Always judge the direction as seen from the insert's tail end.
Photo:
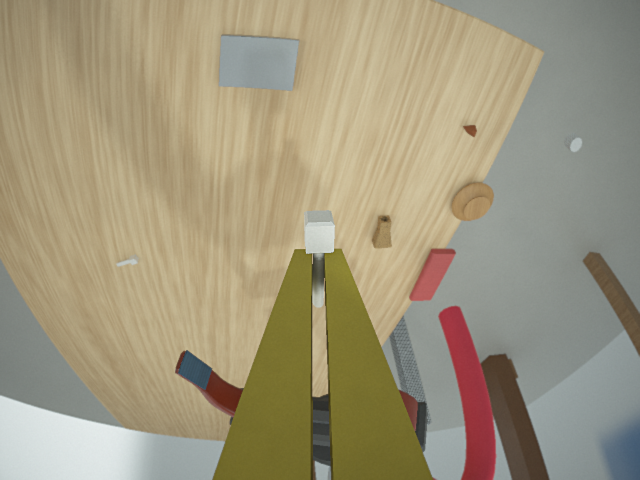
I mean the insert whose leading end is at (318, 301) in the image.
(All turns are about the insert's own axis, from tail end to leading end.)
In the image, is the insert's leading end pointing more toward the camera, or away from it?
away
